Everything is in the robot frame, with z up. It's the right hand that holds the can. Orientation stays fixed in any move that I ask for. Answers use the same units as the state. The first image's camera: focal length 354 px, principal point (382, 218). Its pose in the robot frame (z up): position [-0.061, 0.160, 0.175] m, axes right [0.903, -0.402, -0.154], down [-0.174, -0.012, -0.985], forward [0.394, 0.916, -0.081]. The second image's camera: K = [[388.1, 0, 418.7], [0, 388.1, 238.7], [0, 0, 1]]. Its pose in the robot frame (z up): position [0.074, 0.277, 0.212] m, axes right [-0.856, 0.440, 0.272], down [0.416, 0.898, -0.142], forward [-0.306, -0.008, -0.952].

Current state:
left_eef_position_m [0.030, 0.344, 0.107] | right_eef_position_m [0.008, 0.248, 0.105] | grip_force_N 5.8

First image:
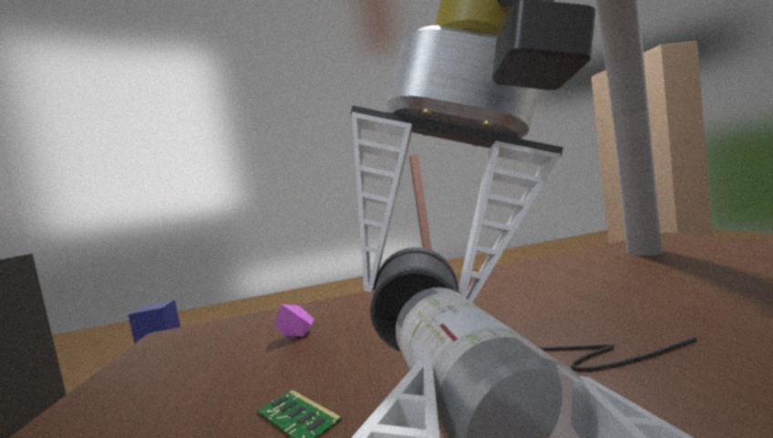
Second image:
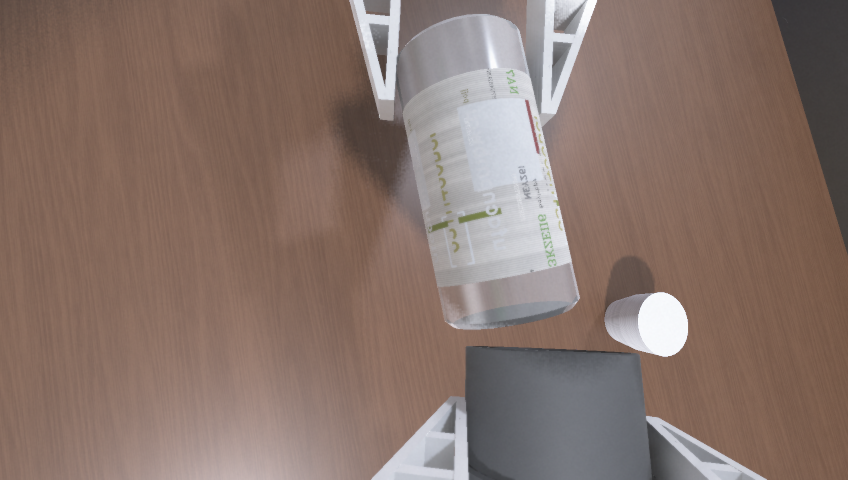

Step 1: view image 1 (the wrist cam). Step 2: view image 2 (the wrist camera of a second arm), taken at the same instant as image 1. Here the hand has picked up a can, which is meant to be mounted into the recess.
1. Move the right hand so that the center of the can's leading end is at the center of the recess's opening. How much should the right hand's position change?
[-0.003, 0.013, 0.005]
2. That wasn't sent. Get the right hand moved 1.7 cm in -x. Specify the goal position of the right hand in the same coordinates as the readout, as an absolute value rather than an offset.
[-0.009, 0.248, 0.105]
